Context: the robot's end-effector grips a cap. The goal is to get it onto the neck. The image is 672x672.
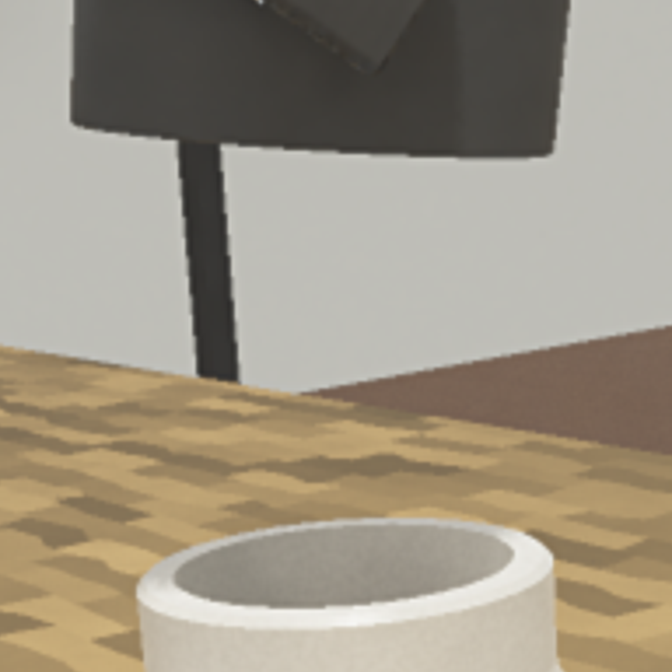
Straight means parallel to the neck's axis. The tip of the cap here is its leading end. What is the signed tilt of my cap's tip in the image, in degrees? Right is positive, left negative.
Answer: -8°
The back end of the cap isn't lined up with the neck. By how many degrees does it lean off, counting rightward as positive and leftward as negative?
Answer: +8°
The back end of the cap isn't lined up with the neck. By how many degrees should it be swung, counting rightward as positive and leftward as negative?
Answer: -8°
